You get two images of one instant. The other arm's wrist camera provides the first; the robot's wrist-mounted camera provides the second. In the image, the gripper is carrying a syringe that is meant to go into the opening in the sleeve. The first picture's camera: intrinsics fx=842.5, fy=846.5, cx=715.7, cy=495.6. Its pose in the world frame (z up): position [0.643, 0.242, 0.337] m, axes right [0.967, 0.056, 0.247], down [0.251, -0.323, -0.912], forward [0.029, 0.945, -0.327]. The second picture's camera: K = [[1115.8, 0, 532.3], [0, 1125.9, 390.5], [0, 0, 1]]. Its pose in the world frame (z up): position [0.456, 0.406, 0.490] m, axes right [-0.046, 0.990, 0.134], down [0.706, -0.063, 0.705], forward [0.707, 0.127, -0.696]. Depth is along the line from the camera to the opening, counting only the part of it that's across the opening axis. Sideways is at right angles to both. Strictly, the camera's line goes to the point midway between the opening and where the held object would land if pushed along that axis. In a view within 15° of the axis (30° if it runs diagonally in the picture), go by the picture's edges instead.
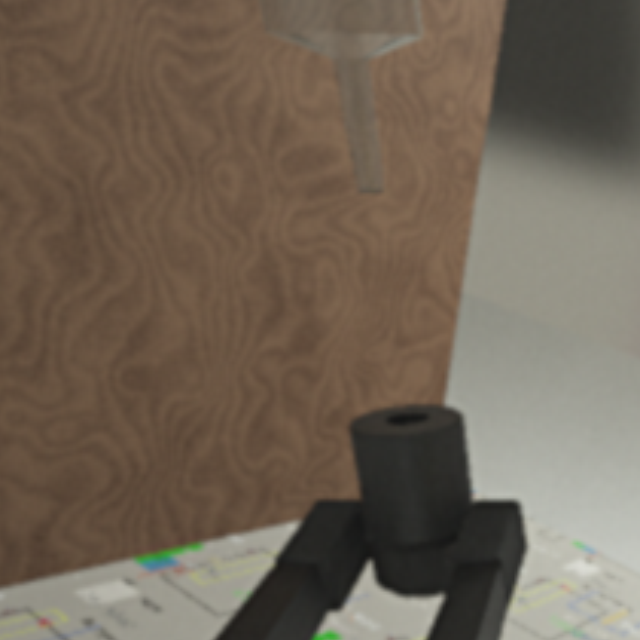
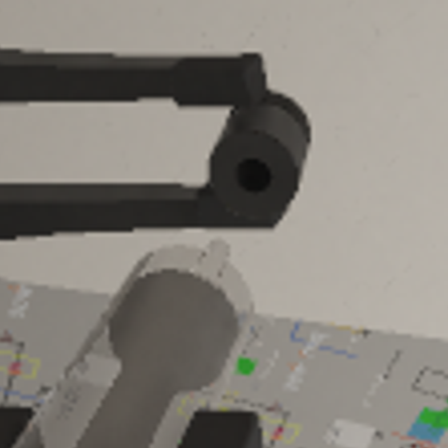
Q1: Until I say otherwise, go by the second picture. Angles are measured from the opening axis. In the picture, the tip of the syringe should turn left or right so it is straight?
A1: left
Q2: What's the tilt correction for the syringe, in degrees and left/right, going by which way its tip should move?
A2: 4° left
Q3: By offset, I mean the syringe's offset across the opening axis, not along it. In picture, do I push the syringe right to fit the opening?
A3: Yes
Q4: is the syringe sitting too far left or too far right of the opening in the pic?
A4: too far left
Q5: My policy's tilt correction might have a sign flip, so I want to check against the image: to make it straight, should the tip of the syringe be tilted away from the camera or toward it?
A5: The tip should be tilted away from the camera.
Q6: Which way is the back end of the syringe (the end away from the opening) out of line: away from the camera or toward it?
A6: Away from the camera
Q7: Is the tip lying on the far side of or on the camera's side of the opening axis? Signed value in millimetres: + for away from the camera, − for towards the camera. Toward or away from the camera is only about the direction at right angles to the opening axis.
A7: 0.6
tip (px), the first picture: [371, 191]
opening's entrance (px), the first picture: [407, 418]
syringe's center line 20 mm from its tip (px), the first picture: [347, 44]
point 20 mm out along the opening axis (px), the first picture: [390, 300]
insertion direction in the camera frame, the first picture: [0.00, 0.93, 0.38]
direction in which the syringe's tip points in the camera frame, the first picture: [-0.02, 0.89, 0.45]
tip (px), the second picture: [219, 248]
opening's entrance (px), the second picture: [253, 175]
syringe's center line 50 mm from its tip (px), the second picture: [139, 398]
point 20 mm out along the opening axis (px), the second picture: [240, 212]
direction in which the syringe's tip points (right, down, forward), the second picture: [-0.01, -0.53, 0.85]
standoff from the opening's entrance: 36.9 mm
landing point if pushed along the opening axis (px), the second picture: [246, 176]
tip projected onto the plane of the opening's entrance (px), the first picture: [404, 421]
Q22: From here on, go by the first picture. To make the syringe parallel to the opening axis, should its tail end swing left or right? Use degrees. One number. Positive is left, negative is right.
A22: -1
